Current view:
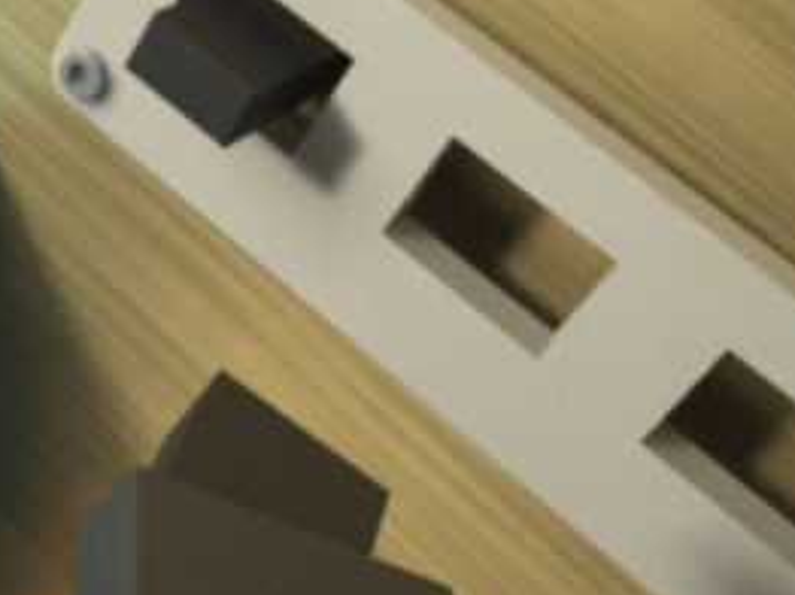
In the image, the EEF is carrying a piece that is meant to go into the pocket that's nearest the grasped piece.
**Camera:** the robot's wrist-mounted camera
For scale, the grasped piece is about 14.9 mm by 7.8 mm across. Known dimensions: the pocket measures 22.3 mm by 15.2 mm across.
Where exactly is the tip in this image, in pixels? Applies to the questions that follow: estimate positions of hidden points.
(278, 458)
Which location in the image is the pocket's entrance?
(495, 247)
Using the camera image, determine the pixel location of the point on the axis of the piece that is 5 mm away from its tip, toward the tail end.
(259, 502)
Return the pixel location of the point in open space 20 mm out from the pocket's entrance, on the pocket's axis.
(436, 314)
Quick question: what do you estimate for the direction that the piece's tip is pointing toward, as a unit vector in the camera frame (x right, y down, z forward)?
[0.31, -0.37, 0.88]
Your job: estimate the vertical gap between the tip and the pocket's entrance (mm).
59.9 mm
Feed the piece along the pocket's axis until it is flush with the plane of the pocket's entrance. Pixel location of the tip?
(510, 208)
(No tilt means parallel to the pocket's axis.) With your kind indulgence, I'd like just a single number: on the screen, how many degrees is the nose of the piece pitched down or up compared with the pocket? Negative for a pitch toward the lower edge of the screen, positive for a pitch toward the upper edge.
+7°
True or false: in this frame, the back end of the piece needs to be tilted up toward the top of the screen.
True
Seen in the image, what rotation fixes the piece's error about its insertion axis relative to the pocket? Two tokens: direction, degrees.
anticlockwise 3
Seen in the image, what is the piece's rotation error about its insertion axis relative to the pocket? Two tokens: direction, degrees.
clockwise 3
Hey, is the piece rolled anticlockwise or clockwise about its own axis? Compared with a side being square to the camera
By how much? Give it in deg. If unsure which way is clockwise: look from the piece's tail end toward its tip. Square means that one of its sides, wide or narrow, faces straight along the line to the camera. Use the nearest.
clockwise, 14°
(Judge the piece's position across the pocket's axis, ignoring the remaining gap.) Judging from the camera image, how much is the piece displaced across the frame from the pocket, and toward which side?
1.4 mm toward the right
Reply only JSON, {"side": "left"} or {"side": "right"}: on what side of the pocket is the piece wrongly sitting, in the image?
{"side": "right"}
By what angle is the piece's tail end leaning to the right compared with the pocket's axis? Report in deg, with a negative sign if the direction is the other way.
10
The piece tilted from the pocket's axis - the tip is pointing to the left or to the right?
left
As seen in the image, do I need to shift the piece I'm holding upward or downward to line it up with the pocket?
downward
